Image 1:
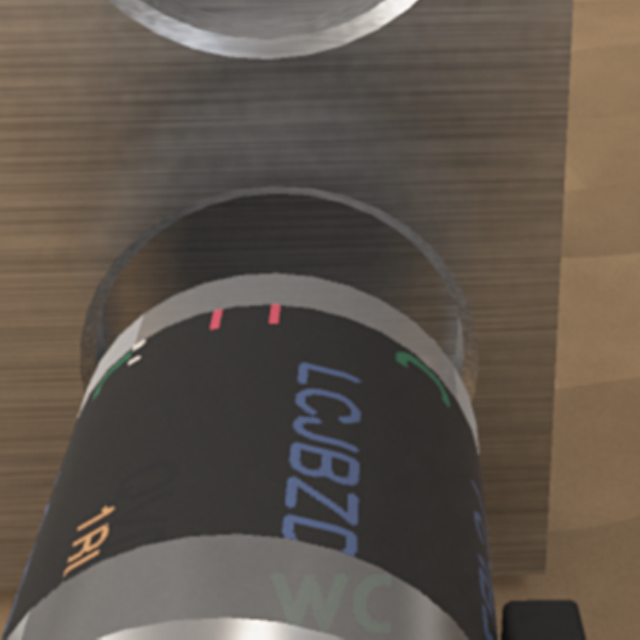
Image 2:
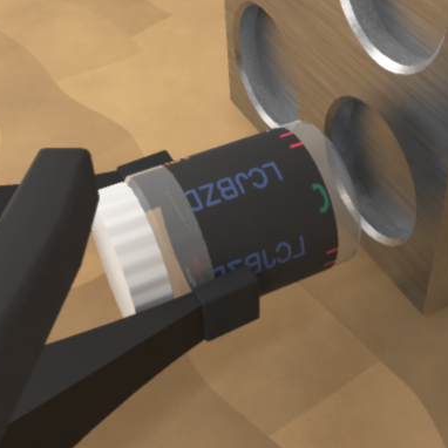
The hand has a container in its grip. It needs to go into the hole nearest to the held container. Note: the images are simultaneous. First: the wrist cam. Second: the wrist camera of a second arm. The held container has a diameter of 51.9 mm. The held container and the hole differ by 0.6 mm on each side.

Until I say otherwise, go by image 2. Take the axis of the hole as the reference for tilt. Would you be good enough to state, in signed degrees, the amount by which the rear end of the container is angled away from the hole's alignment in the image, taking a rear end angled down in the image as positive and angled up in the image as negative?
-2.0°
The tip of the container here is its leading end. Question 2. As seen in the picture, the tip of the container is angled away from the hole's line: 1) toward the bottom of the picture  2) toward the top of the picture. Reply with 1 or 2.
1
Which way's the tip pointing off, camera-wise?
Toward the camera.
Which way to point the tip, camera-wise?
Away from the camera.
